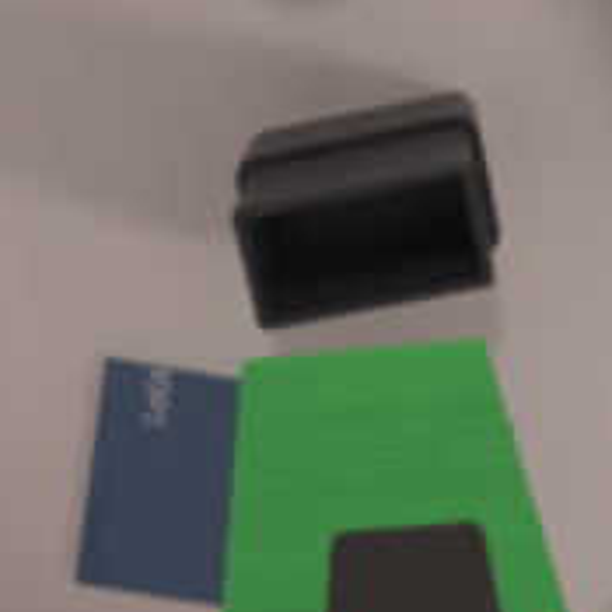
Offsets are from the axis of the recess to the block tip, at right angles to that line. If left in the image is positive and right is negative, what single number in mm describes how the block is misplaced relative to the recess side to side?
-2 mm
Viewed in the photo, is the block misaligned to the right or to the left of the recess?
Right
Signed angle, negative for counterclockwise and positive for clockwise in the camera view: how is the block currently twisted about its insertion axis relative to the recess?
8°
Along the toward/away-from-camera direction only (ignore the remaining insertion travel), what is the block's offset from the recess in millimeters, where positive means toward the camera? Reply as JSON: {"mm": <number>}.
{"mm": -1}
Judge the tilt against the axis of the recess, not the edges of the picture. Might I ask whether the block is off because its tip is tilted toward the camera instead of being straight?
Yes
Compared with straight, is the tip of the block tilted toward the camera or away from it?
The tip is tilted 3° toward the camera.
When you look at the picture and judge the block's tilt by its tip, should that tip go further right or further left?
The tip should go further right.
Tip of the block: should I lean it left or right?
Right.
